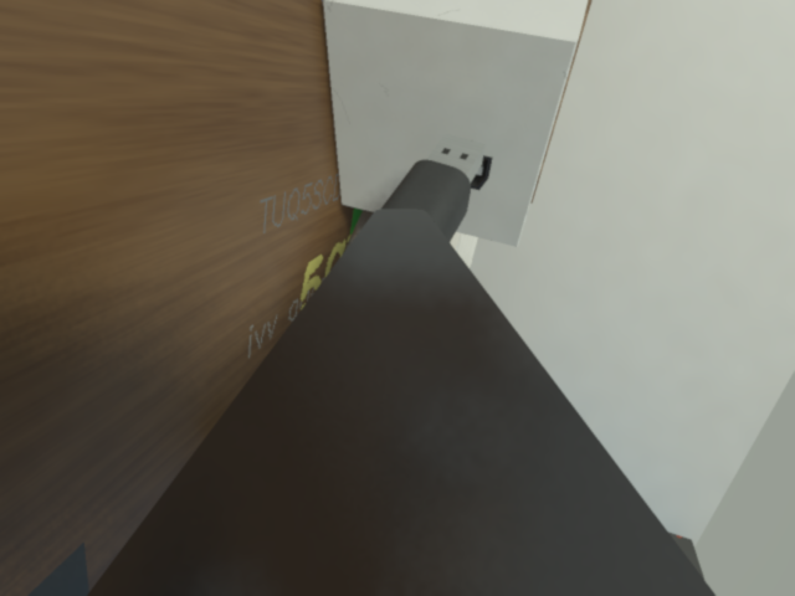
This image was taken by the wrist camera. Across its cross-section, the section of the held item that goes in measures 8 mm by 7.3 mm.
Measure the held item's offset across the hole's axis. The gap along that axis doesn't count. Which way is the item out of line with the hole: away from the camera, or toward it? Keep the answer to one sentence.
It is out of line toward the camera.
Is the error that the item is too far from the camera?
No
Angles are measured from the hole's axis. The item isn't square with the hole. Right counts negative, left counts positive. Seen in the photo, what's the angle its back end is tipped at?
6.6°
